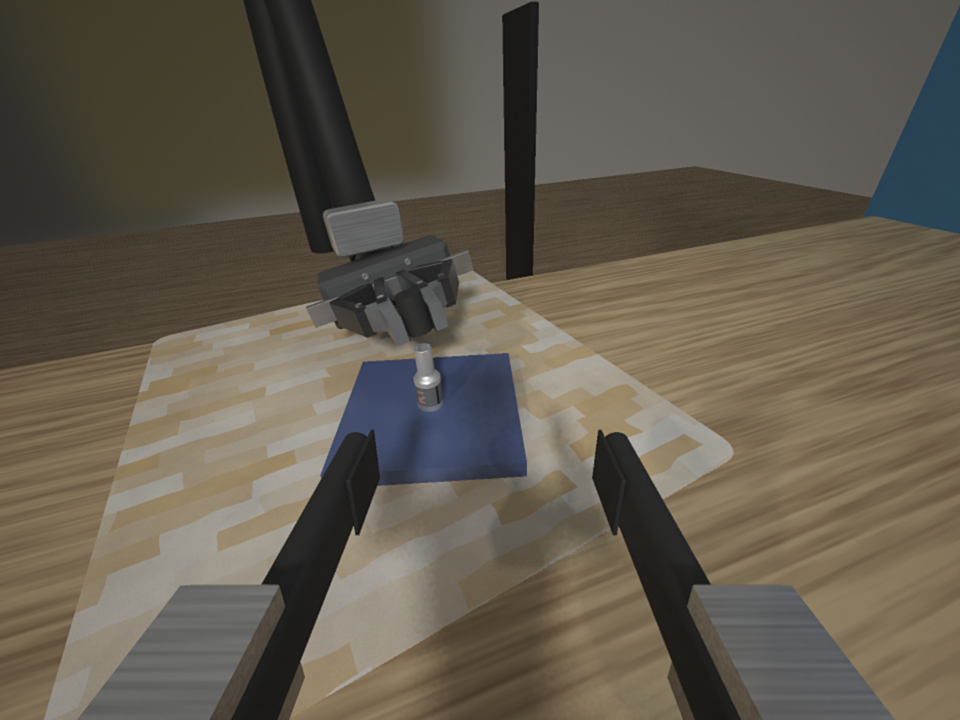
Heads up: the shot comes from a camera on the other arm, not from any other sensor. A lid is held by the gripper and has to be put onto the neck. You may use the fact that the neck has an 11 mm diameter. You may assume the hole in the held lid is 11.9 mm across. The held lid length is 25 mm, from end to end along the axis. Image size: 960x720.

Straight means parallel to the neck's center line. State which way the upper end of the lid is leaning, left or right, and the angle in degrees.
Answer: Left, 11 degrees
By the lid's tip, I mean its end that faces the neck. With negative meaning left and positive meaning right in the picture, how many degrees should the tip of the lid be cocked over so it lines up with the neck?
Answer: -11°
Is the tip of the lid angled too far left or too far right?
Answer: Too far right
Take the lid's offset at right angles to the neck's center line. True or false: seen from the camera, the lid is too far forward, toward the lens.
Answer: False
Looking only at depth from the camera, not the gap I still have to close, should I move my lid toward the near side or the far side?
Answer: Toward the near side.
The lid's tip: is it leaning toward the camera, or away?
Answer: toward
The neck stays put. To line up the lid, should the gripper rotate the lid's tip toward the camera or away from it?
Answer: Rotate the tip 5° away from the camera.
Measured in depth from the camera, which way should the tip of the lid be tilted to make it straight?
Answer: Away from the camera
